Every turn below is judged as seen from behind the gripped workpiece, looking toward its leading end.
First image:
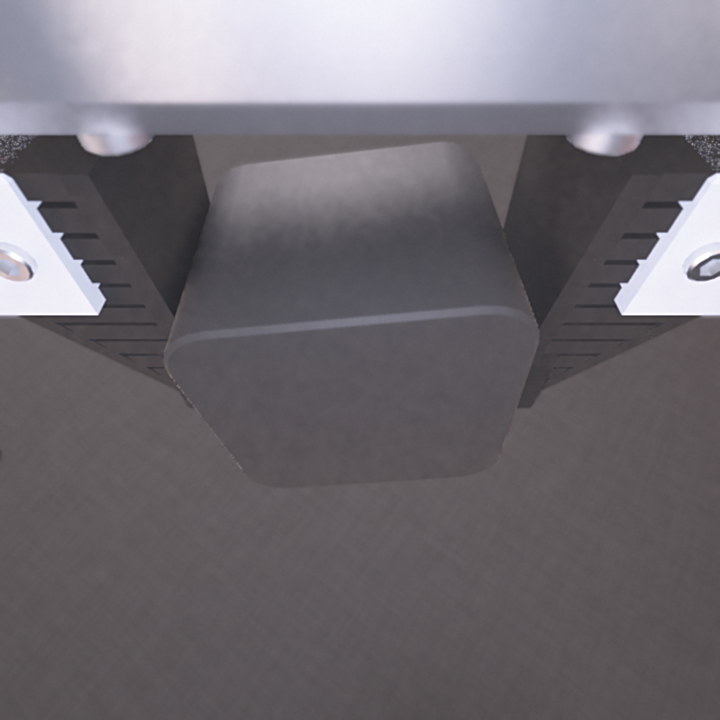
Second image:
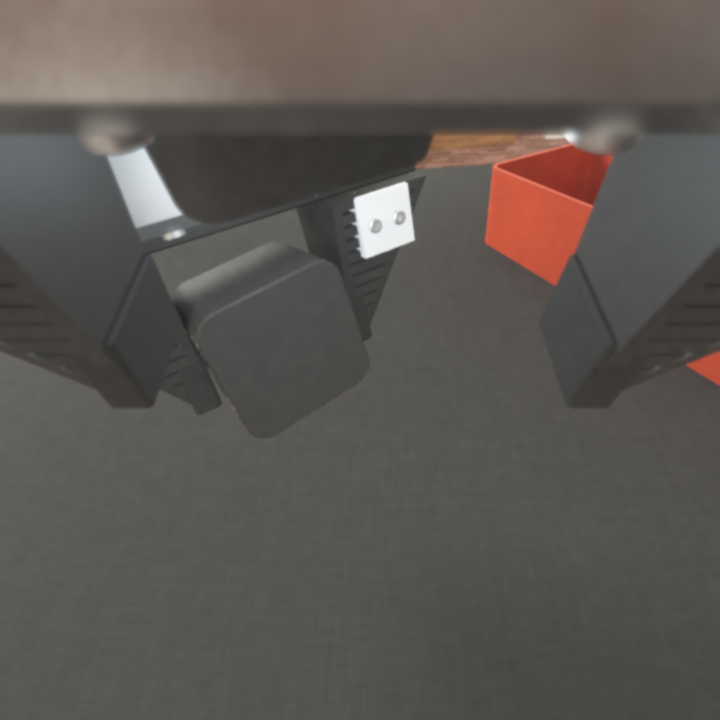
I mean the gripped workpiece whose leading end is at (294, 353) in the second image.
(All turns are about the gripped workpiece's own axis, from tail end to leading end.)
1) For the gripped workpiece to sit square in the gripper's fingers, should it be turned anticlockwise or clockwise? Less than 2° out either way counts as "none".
anticlockwise
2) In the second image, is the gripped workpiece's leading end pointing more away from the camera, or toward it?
toward
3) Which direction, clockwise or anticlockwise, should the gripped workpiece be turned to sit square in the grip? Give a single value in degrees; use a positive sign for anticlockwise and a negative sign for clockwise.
+6.0
